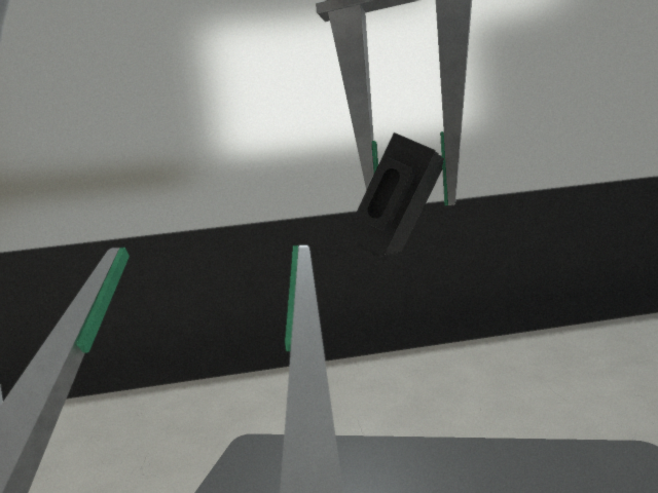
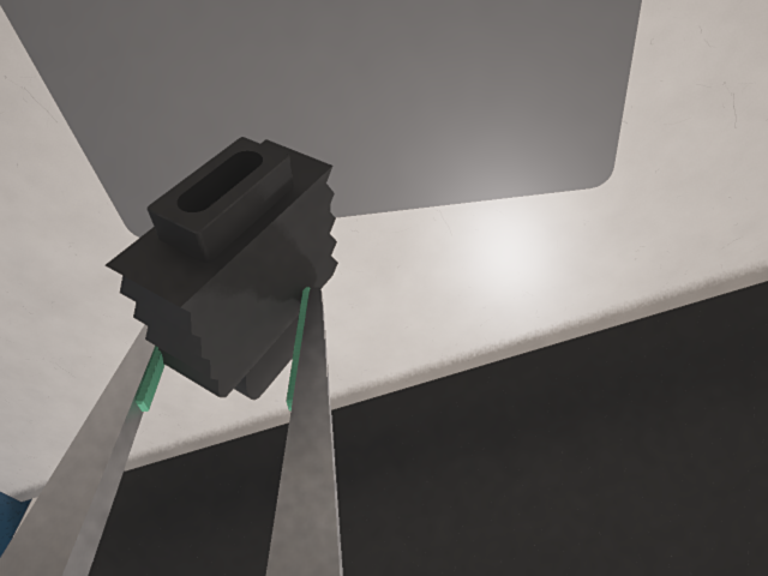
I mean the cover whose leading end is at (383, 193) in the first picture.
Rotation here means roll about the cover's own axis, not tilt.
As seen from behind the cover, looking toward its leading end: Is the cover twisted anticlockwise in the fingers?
yes
